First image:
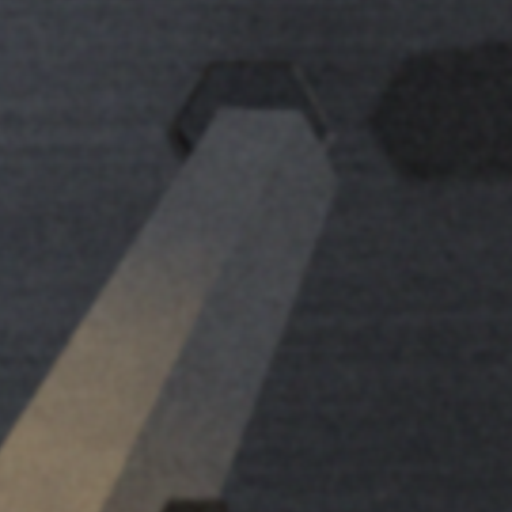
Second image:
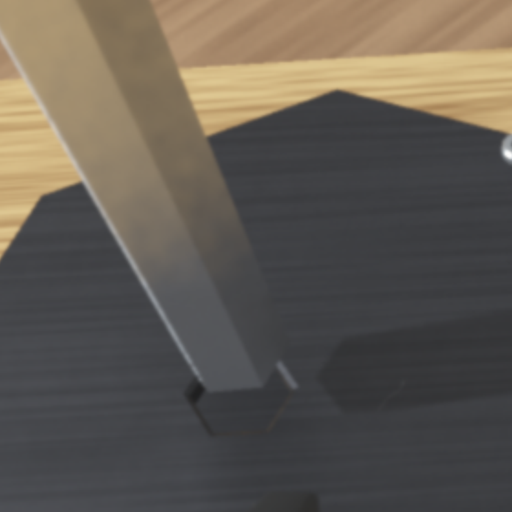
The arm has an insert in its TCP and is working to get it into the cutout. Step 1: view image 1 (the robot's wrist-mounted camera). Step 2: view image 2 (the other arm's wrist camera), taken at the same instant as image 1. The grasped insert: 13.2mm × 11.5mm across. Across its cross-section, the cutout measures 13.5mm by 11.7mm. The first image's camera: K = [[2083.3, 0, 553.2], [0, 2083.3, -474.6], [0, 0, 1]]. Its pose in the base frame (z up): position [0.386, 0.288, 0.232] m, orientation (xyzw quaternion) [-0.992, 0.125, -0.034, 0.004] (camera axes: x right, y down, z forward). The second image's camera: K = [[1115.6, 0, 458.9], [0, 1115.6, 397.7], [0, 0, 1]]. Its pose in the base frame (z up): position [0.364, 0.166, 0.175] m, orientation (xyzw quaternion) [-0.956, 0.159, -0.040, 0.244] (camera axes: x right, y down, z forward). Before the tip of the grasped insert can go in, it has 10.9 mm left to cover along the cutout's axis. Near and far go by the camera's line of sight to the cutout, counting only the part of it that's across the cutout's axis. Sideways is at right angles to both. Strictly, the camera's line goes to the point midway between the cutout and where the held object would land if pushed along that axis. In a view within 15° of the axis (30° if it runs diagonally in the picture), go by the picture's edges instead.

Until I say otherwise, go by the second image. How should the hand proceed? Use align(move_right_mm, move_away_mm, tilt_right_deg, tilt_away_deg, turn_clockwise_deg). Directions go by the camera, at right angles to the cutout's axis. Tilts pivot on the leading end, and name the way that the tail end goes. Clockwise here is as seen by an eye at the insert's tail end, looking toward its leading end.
align(-1.3, 1.0, 4, -1, 0)
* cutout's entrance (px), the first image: (251, 135)
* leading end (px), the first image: (259, 177)
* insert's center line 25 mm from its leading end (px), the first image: (206, 282)
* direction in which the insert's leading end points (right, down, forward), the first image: [0.01, 0.02, 1.00]
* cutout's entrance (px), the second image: (240, 390)
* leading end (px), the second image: (237, 350)
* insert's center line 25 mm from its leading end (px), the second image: (176, 225)
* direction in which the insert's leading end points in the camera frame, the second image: [0.08, 0.47, 0.88]
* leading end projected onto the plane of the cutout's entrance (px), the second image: (252, 392)
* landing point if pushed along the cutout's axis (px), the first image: (269, 141)
